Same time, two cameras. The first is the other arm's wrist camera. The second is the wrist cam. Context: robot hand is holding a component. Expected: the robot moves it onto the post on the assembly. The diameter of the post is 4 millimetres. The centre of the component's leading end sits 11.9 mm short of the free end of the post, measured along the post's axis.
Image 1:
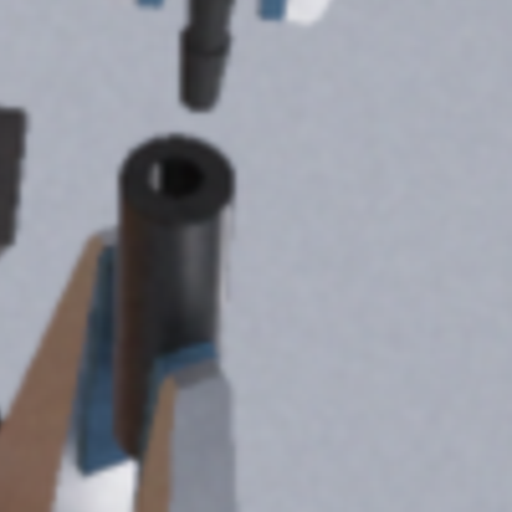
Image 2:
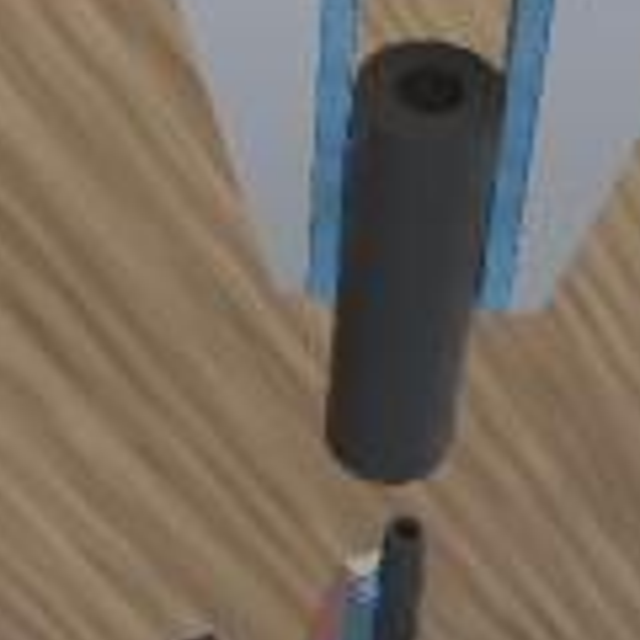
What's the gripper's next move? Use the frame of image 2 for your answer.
Tilt the component's back end 2° to the far side, pivoting on its leading end. Shift the component 2 mm right. Then slide it straight on.
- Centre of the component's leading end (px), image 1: [177, 177]
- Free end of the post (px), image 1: [198, 97]
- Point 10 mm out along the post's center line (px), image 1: [188, 181]
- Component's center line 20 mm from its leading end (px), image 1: [169, 324]
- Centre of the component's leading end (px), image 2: [388, 433]
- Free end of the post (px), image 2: [405, 531]
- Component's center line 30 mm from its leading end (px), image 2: [423, 149]
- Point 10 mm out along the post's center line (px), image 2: [414, 450]
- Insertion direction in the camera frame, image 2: [-0.05, 0.77, 0.64]
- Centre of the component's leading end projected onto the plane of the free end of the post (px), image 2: [378, 530]
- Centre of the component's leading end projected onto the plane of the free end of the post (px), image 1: [188, 78]
